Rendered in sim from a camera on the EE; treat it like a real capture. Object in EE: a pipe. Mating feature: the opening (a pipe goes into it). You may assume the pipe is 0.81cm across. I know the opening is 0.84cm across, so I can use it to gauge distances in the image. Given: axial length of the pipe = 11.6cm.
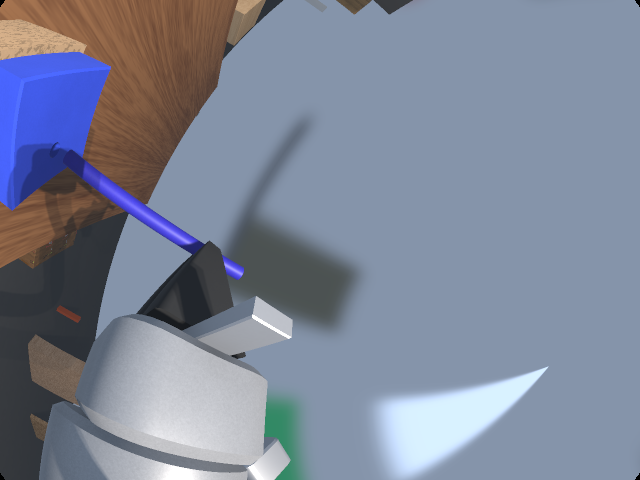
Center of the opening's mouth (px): [54, 150]
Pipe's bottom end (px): [67, 156]
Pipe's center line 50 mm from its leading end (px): [137, 209]
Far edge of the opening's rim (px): [58, 152]
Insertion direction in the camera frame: [-0.76, -0.42, -0.49]
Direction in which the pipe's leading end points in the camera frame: [-0.66, -0.51, -0.56]
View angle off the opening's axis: 55°
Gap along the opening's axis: 10.1 mm
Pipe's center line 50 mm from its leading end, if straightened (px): [141, 199]
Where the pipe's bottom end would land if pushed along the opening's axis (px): [55, 149]
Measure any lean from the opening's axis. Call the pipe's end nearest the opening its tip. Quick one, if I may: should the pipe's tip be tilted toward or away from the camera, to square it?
Away
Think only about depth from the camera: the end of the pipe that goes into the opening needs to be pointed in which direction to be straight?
Away from the camera
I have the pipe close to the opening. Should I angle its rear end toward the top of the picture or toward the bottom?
Top
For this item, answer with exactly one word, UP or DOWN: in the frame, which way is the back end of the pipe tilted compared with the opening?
DOWN
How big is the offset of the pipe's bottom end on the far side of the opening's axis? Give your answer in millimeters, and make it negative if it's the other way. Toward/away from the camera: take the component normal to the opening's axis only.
0.6
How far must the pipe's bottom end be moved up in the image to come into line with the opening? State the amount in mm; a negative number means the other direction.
-0.6
